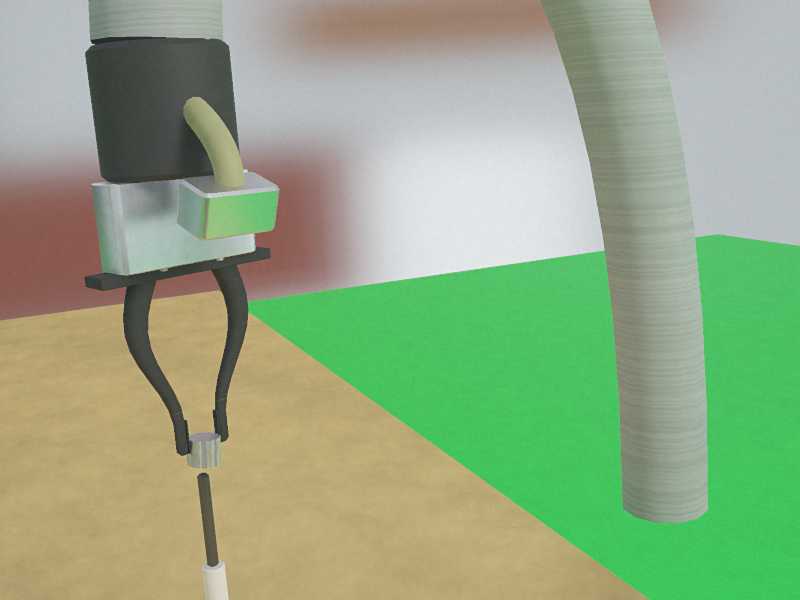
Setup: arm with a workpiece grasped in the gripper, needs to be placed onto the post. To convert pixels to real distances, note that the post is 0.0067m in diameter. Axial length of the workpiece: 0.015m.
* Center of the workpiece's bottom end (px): (204, 463)
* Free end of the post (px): (202, 474)
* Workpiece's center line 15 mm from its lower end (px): (203, 437)
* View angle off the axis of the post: 68°
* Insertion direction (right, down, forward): [0.06, 0.98, 0.21]
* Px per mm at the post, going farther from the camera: 0.7
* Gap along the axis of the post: 5.1 mm
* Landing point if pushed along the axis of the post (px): (205, 471)

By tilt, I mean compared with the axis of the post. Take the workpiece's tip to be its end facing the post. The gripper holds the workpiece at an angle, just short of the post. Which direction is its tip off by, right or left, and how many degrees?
Left, 4 degrees

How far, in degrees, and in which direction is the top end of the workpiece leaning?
4° to the right

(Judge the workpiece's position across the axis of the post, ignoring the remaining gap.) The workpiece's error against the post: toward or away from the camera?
Away

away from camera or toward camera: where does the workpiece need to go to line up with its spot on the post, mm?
toward camera, 2.8 mm
